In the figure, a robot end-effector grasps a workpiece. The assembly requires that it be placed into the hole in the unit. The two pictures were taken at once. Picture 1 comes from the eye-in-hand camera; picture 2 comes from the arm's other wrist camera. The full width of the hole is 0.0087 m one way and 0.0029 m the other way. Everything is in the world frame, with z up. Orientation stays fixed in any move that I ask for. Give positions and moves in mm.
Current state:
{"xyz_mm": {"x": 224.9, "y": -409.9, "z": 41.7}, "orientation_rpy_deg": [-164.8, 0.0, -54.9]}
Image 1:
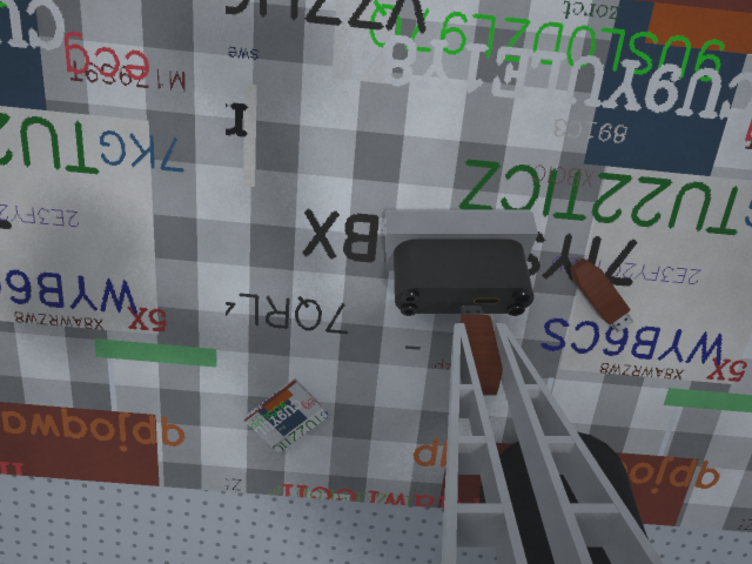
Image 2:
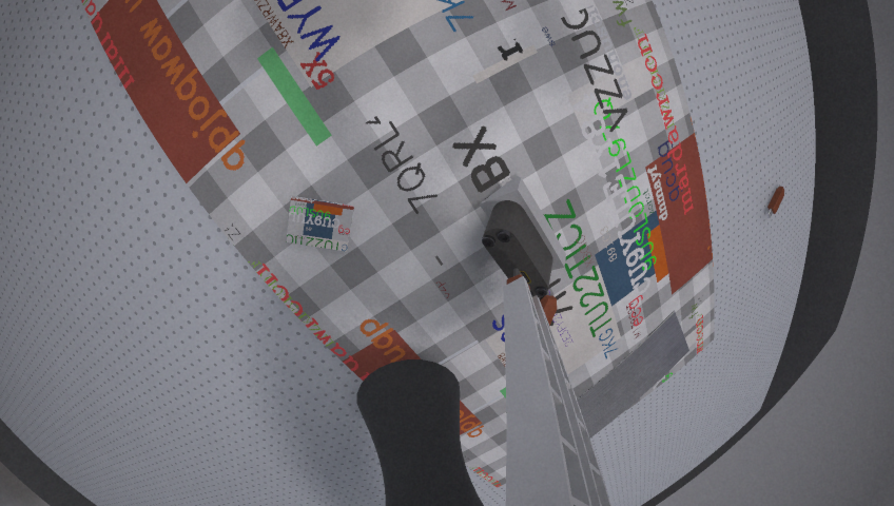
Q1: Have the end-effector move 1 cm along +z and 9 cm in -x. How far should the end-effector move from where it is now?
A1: {"x": -90.0, "y": 0.0, "z": 10.0}
